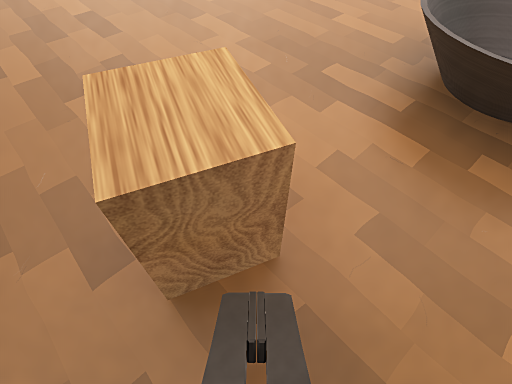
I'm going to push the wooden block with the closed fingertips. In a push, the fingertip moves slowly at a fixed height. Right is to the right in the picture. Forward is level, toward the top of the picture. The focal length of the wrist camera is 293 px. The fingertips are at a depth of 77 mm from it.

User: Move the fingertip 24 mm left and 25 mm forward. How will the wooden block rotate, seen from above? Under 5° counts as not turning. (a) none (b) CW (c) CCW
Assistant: b

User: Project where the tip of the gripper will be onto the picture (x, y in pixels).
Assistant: (180, 219)
